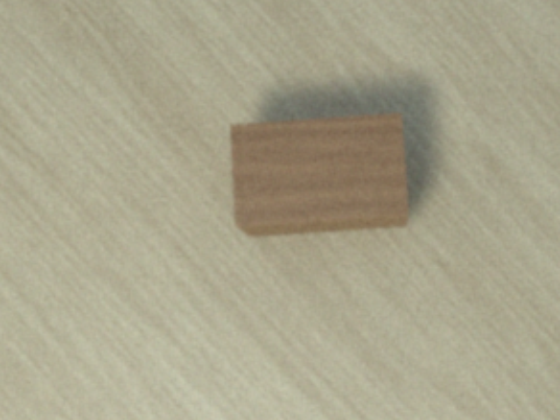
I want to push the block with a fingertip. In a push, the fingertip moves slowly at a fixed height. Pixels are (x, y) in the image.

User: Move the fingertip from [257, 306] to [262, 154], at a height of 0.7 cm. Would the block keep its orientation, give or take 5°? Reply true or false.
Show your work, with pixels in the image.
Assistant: In the image, it goes mostly up.
The center of mass is at [322, 177]. Projected to the push's height, it's at [324, 183].
The push's line passes left of the center of mass.
Pushing up, left of the center of mass, turns it clockwise.
Answer: false
